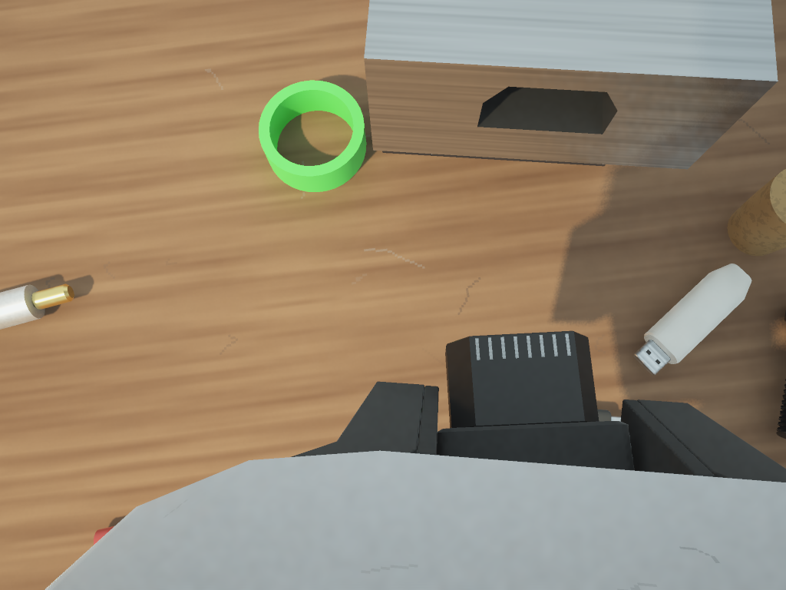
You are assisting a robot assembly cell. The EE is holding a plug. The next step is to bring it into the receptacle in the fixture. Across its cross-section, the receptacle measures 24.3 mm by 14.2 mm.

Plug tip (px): (515, 341)
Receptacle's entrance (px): (548, 111)
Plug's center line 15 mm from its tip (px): (524, 431)
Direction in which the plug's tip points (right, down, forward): [-0.04, -0.96, 0.27]
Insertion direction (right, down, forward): [0.07, -0.97, 0.23]
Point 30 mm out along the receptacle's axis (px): (545, 267)
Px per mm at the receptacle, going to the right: 5.6

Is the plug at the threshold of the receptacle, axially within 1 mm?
No
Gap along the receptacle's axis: 0.0430 m
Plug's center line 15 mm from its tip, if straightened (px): (513, 431)
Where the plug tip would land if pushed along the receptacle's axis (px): (521, 113)

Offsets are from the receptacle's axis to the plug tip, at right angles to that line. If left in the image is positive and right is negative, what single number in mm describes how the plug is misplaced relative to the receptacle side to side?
+4.7 mm

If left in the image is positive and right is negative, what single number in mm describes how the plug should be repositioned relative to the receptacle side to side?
-4.7 mm

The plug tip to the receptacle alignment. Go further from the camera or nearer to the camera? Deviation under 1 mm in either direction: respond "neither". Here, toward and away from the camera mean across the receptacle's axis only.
neither

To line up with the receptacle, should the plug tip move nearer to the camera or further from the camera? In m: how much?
Nearer, 0.0005 m

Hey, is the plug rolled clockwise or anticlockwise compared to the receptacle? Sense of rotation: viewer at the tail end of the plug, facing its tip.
Anticlockwise

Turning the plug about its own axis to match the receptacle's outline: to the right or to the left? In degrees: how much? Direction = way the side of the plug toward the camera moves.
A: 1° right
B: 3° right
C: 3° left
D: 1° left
B
